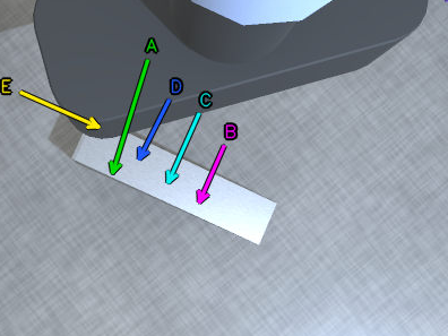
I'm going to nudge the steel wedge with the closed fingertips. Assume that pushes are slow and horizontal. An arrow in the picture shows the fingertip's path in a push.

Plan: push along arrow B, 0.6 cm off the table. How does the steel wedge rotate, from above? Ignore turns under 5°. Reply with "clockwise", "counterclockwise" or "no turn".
clockwise
